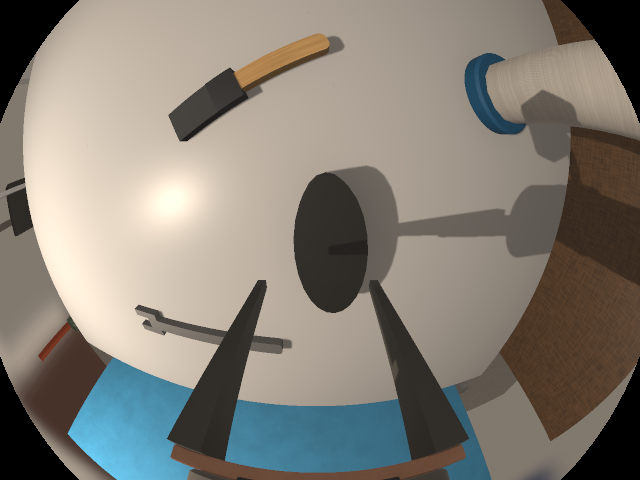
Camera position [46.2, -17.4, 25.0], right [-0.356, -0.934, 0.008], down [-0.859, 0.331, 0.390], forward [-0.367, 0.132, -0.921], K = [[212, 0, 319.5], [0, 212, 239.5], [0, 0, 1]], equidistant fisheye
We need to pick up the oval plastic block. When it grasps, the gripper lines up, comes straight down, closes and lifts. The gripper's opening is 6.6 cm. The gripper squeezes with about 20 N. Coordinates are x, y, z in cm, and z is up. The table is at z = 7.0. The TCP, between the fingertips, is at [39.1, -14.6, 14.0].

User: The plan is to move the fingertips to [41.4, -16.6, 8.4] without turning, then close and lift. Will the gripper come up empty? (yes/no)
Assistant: no
